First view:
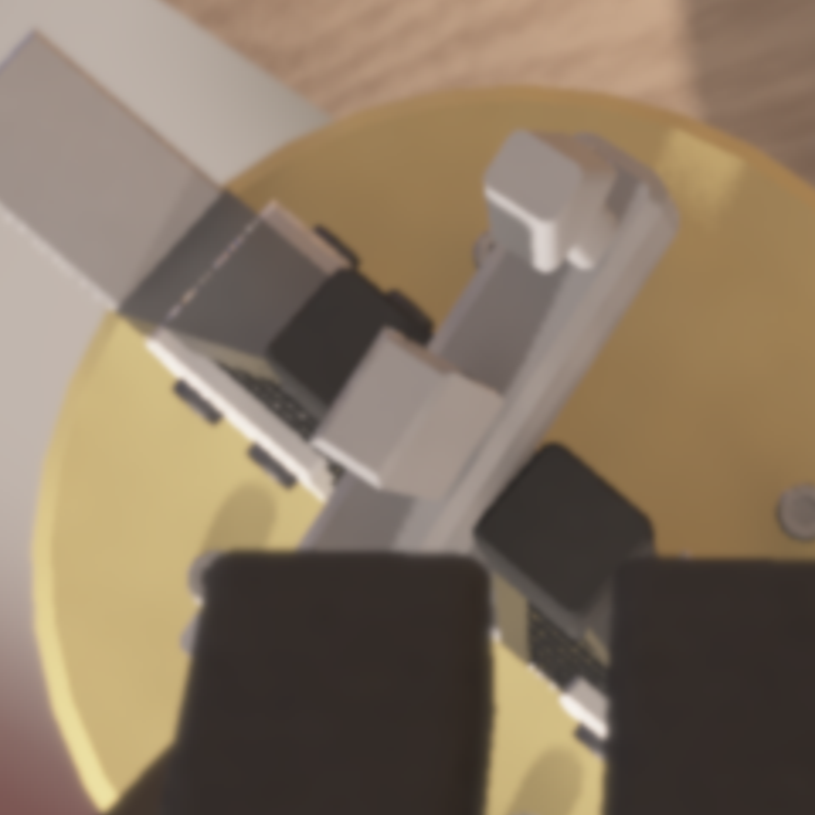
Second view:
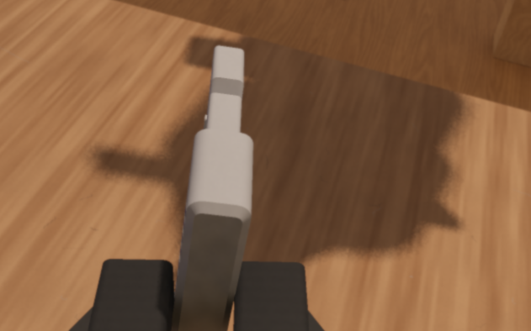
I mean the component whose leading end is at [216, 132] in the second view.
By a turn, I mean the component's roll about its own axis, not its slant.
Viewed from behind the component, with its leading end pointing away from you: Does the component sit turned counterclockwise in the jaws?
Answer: no
